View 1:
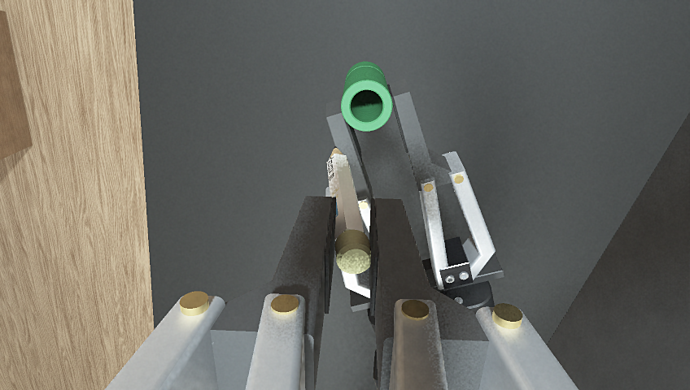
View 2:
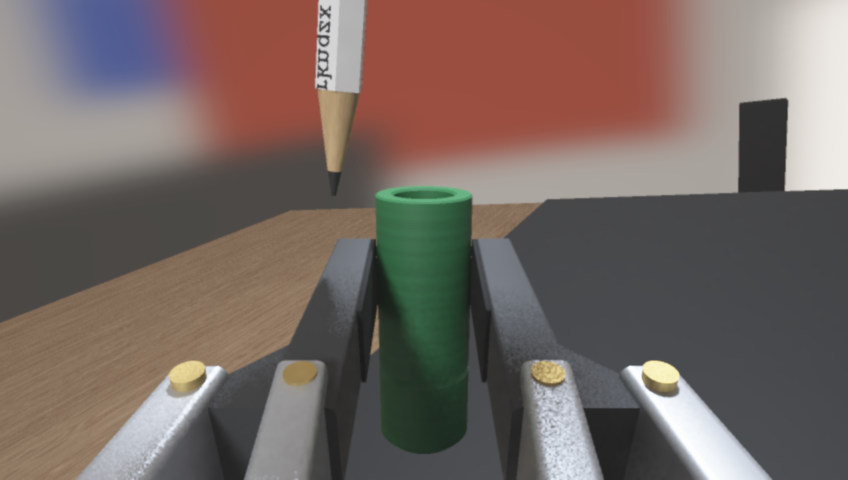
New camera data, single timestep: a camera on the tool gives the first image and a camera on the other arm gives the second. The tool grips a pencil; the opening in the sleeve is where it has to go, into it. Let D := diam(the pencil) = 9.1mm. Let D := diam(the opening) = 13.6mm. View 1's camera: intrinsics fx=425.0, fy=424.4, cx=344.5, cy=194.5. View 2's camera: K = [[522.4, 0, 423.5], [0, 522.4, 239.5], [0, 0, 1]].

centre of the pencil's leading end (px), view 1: (335, 147)
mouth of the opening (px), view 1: (366, 106)
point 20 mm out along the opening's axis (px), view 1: (367, 118)
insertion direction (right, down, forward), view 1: [0.03, -0.42, 0.91]
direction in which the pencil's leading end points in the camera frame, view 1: [-0.08, -0.42, 0.90]
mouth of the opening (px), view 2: (424, 193)
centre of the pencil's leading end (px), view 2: (333, 195)
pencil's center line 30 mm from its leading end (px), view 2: (342, 32)
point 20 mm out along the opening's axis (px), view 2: (424, 98)
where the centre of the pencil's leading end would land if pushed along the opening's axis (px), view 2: (333, 203)
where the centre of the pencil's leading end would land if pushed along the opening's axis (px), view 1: (335, 146)
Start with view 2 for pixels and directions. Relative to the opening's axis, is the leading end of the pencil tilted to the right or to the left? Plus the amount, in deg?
left, 6°
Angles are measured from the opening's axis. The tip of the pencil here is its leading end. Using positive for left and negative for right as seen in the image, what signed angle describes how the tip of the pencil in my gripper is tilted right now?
6°
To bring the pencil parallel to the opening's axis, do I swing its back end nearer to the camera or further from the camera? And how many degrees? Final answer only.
further, 3°
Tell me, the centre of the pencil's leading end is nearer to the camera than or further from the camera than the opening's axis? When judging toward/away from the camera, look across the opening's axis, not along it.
nearer
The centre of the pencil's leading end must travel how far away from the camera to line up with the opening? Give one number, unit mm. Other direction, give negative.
10.9
